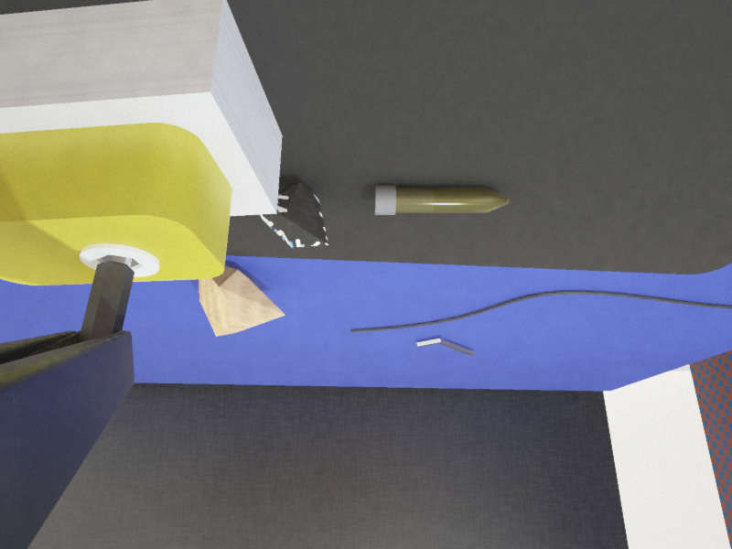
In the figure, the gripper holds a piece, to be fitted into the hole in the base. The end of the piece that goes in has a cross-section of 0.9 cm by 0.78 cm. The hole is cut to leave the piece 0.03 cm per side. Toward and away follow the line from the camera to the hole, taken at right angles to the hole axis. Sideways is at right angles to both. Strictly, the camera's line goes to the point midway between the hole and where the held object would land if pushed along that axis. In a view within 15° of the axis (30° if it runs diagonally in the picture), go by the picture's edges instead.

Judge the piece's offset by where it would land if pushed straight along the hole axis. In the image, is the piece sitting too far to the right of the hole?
No
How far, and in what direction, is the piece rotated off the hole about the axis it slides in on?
6 degrees clockwise
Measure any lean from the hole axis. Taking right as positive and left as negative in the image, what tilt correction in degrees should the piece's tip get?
-2°
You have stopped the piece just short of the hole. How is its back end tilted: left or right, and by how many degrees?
Left, 2°
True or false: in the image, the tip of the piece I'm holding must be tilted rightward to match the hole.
False
